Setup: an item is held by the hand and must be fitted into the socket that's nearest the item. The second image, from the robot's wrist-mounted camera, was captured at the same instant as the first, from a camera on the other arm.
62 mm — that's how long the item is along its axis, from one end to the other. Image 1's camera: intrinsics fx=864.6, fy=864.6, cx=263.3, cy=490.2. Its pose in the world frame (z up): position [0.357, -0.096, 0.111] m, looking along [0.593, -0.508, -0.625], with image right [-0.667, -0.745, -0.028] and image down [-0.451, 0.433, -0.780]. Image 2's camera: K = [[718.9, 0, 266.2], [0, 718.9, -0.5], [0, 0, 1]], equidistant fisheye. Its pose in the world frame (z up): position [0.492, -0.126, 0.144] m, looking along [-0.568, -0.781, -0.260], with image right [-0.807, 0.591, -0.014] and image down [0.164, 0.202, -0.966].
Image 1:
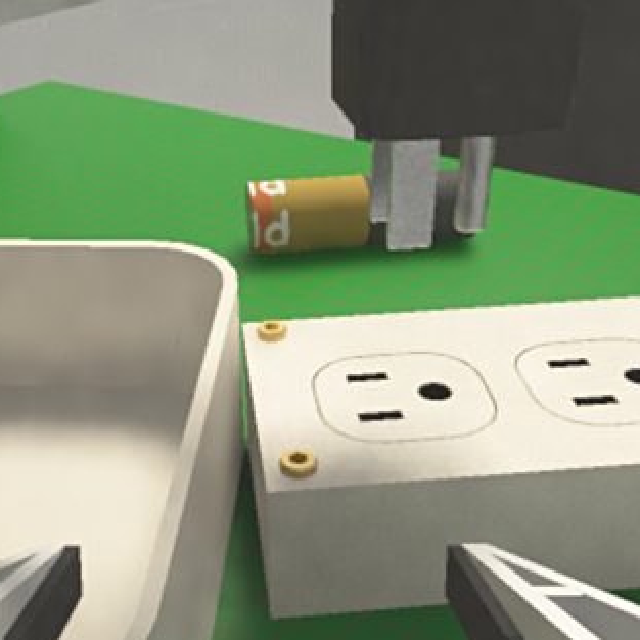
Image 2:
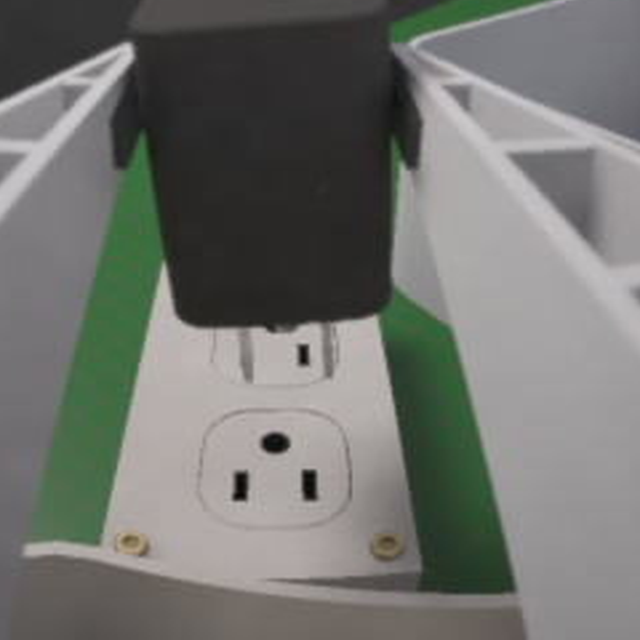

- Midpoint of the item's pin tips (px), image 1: [431, 230]
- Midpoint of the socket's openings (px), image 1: [402, 394]
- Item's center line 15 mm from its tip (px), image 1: [440, 126]
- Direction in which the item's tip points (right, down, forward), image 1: [0.03, 0.82, 0.58]
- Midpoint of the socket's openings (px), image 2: [275, 465]
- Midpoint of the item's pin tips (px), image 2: [287, 348]
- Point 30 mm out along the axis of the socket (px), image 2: [274, 358]
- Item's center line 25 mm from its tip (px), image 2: [277, 228]
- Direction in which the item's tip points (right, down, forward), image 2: [0.07, 0.96, 0.26]
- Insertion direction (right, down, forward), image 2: [0.01, 0.97, 0.26]
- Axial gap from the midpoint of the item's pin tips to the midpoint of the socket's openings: 30.6 mm
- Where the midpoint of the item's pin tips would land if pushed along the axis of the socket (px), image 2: [287, 458]
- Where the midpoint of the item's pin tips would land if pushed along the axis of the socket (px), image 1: [415, 400]

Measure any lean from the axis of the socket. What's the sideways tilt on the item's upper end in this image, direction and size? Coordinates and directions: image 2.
Left, 3°

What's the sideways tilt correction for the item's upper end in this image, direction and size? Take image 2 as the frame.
Right, 3°

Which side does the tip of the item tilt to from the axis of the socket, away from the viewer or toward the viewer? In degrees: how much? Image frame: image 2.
0°

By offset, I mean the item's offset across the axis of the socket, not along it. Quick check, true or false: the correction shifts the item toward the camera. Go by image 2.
True

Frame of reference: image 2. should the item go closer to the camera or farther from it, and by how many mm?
closer to the camera, 1.8 mm
